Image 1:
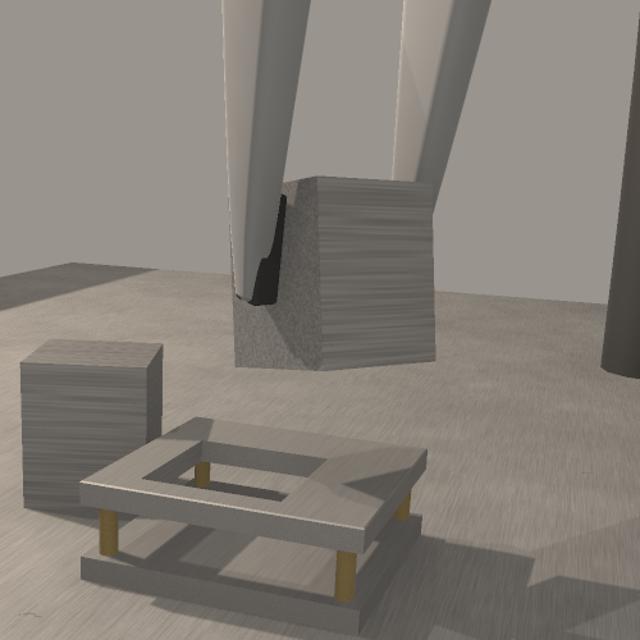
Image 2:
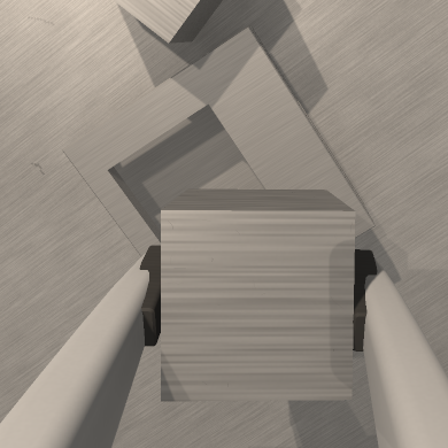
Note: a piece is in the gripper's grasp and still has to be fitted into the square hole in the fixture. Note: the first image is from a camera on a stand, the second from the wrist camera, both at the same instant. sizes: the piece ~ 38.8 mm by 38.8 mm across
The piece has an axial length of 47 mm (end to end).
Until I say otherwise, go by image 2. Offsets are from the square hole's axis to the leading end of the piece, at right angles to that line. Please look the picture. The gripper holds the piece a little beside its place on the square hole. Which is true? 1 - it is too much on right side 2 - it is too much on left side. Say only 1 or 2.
1
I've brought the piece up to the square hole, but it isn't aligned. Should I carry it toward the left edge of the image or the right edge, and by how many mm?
The left edge, 24.6 mm
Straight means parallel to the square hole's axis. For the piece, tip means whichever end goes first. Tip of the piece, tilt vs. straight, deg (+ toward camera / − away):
-10°
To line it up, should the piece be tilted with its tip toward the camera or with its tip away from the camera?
Tilt it 10° with its tip toward the camera.
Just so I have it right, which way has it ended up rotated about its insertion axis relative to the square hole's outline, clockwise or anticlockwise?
Clockwise
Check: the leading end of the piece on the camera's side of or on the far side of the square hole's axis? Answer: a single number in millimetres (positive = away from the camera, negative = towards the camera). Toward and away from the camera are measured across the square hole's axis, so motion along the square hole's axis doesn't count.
+5.9
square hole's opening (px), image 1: [238, 468]
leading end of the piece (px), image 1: [334, 364]
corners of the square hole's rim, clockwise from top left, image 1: [140, 478], [202, 440], [328, 458], [281, 501]
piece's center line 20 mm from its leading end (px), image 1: [331, 290]
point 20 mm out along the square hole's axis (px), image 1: [240, 398]
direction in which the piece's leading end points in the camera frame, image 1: [0.04, 1.00, 0.09]
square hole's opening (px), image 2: [192, 187]
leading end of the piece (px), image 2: [257, 257]
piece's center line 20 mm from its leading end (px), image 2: [257, 274]
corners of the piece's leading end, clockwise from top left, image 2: [188, 188], [326, 189], [324, 325], [187, 325]
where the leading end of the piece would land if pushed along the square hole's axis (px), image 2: [259, 224]
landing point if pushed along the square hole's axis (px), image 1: [328, 468]
